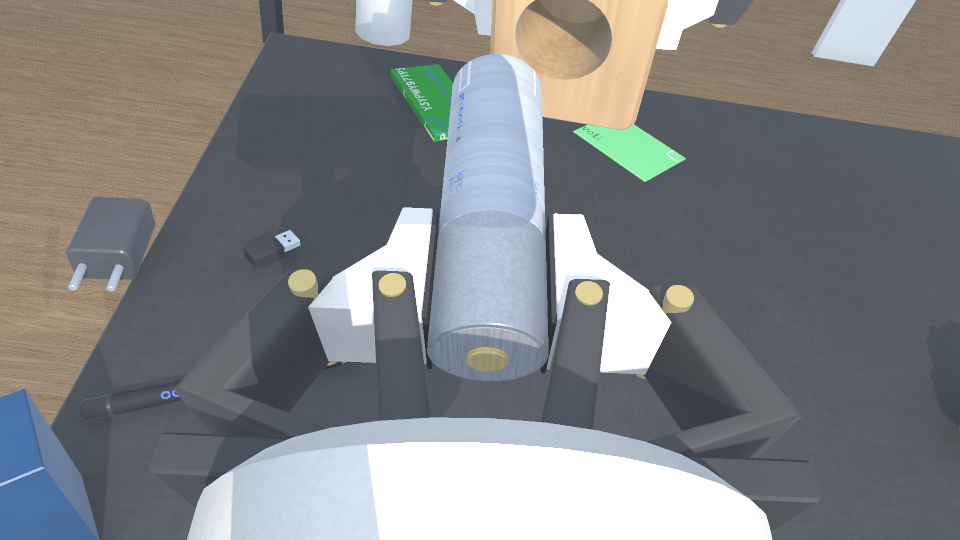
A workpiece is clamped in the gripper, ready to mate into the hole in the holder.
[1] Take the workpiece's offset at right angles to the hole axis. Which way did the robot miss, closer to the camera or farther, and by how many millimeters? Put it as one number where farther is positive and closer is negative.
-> +12 mm

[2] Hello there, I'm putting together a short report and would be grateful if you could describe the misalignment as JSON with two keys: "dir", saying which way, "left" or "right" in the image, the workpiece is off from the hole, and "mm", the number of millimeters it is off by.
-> {"dir": "left", "mm": 11}

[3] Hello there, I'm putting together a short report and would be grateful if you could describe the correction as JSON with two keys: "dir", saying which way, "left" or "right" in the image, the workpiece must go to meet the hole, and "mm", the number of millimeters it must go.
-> {"dir": "right", "mm": 11}

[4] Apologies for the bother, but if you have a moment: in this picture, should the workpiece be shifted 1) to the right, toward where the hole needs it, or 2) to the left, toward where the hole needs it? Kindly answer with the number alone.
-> 1

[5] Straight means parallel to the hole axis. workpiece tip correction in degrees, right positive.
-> 11

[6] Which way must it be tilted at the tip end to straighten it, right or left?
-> right

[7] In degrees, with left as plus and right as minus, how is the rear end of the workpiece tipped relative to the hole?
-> -11°
